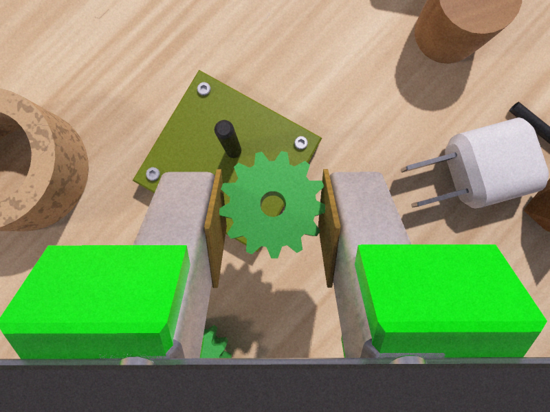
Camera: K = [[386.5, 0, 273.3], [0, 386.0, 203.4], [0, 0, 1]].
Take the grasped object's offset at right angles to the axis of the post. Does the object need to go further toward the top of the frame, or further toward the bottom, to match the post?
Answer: Further toward the top
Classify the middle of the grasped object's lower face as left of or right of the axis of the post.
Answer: Right
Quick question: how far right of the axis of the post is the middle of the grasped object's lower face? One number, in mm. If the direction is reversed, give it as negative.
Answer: 13.4
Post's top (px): [223, 128]
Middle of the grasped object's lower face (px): [272, 207]
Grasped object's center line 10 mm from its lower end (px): [273, 203]
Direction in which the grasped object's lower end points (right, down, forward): [0.00, 0.08, 1.00]
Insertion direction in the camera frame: [0.00, 0.08, 1.00]
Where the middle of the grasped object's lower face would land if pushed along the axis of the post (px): [272, 208]
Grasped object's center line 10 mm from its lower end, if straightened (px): [273, 203]
